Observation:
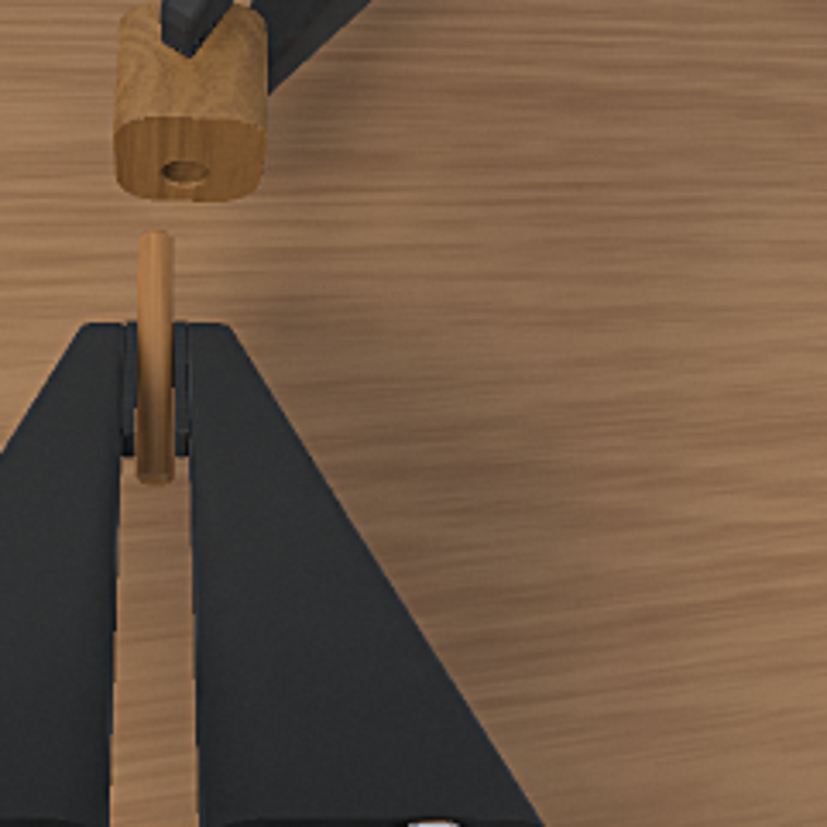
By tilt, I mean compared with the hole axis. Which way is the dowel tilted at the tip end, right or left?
Left

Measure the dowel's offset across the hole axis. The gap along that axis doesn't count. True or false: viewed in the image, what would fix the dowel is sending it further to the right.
True

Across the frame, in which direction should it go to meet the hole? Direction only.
right
